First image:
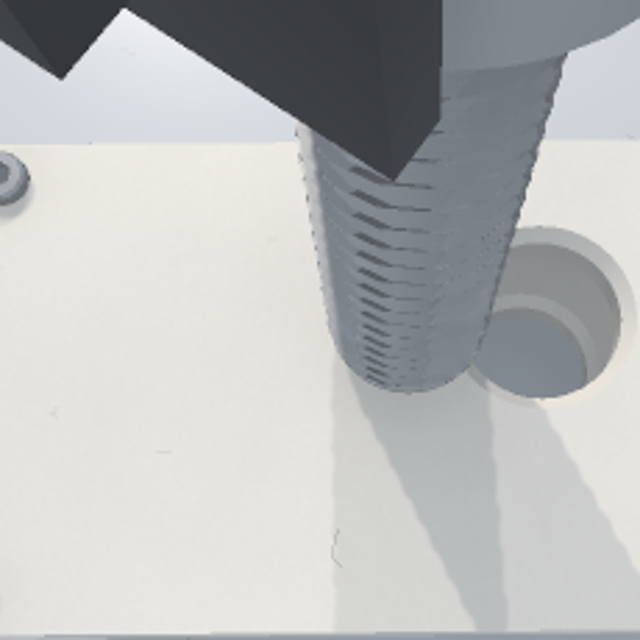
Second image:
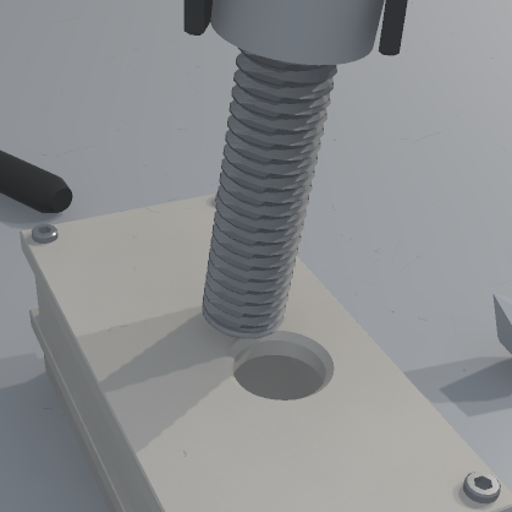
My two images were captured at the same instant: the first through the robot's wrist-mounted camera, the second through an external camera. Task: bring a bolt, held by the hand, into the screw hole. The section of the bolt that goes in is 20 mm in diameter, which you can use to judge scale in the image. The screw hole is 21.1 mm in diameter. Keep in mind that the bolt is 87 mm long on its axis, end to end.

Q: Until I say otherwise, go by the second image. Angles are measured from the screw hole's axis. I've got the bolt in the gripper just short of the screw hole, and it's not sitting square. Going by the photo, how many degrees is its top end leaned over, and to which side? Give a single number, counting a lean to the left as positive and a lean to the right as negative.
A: -5.2°
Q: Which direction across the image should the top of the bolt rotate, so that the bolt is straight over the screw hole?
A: Left
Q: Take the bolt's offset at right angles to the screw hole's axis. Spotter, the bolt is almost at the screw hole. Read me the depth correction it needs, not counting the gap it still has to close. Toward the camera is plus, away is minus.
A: +14 mm
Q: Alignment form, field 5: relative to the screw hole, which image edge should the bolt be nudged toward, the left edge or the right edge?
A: Right edge
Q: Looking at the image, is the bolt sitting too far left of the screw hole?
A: Yes
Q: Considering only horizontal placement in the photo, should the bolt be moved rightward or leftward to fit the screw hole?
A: It should be moved rightward.
